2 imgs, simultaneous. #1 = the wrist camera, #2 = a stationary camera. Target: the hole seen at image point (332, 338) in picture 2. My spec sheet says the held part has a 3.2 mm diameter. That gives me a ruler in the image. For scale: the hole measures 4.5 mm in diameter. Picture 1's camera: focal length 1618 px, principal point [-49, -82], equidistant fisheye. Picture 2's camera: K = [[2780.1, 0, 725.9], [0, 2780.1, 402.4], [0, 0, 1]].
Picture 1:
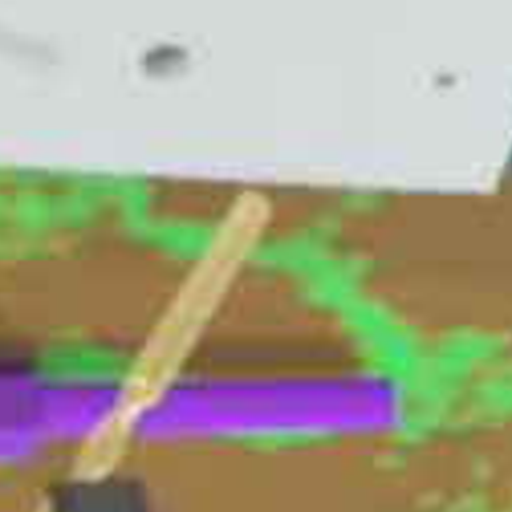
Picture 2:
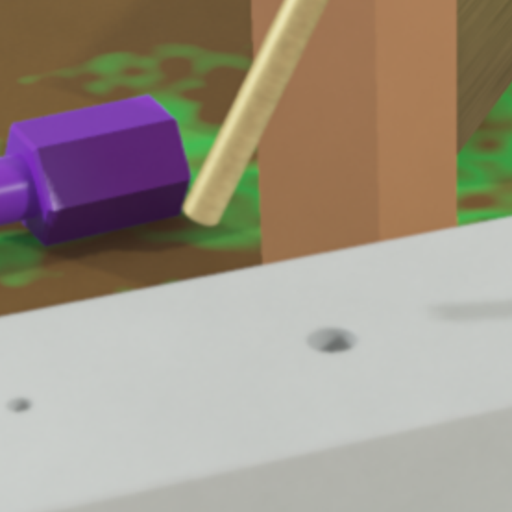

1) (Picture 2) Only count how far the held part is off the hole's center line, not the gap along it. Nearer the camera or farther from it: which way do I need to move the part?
Nearer the camera.
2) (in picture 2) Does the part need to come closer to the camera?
Yes.
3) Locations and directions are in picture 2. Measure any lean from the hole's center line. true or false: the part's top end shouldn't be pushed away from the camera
true
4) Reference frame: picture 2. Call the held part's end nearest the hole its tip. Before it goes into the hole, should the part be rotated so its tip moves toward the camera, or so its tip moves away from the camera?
It should be rotated so its tip moves away from the camera.
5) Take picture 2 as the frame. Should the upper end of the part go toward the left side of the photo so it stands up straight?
Yes
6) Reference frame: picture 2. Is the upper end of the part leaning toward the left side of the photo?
No
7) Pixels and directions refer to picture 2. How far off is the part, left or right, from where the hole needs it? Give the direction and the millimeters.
11.0 mm left
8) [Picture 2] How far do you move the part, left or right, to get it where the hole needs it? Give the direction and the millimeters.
11.0 mm right
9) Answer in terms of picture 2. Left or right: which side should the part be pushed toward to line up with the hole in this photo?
right
